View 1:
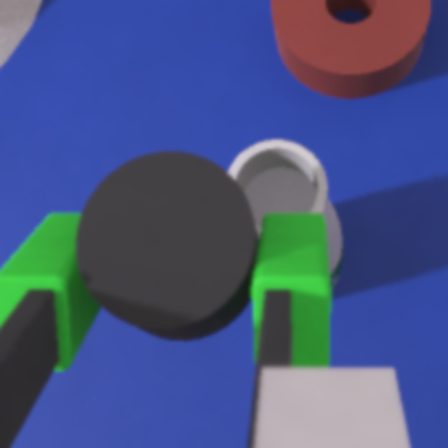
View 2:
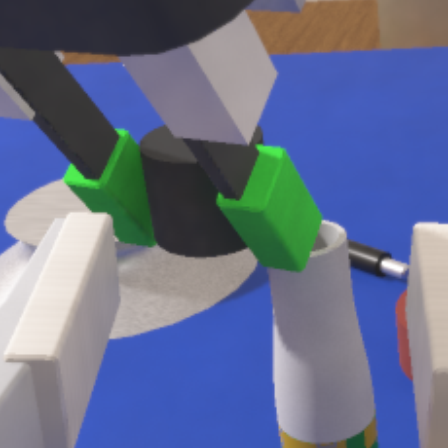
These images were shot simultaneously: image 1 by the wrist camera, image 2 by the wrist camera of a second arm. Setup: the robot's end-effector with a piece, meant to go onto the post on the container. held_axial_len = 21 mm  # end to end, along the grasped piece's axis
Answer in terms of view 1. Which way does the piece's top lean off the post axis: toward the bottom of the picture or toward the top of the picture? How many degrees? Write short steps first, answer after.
Leading end at [186, 262]
20 mm back along its center line: [166, 237]
If it were straight, that would be at [160, 236]
The difference has a component of 1.1 px toward the bottom of the picture
At about 7.12 px/mm, that's 1.1 / 7.12 = 0.2 mm
Its top leans asin(0.2 / 20) = 1° that way, so its leading end points toward the top of the picture
Answer: down, 1 degree
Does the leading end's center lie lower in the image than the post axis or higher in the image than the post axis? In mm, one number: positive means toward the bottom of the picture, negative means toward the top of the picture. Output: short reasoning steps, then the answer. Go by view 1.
Leading end at [186, 262], post at [275, 188]
Gap along the axis ≈ 7.1 mm
Pushed straight on, it lands at [193, 269]
Its miss has a component of 80.9 px toward the bottom of the picture
Scale that way ≈ 5.66 px/mm
Offset = 80.9 / 5.66 = 14.3 mm
Answer: +14.3
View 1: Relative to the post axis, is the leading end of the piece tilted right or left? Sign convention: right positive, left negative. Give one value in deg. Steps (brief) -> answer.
Leading end at [186, 262]
20 mm back along its center line: [166, 237]
If it were straight, that would be at [160, 236]
The difference has a component of 5.9 px right
At about 7.09 px/mm, that's 5.9 / 7.09 = 0.8 mm
Its top leans asin(0.8 / 20) = 2° that way, so its leading end points left
Answer: -2
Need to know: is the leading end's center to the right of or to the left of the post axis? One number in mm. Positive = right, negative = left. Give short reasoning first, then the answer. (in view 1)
Leading end at [186, 262], post at [275, 188]
Gap along the axis ≈ 7.1 mm
Pushed straight on, it lands at [193, 269]
Its miss has a component of 79.6 px left
Scale that way ≈ 5.7 px/mm
Offset = 79.6 / 5.7 = 14.0 mm
Answer: -14.0
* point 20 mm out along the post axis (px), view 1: [266, 153]
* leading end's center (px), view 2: [213, 229]
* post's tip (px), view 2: [305, 237]
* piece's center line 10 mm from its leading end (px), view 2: [207, 186]
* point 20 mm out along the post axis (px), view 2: [294, 152]
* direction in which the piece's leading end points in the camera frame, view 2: [0.07, 0.87, 0.48]
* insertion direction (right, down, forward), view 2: [0.11, 0.88, 0.46]
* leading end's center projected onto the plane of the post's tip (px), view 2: [218, 259]
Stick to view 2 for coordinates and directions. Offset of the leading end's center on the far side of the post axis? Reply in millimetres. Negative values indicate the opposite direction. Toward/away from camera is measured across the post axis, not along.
-4.9
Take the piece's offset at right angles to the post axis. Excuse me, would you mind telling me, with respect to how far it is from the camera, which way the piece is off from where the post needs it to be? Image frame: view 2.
Too near the camera
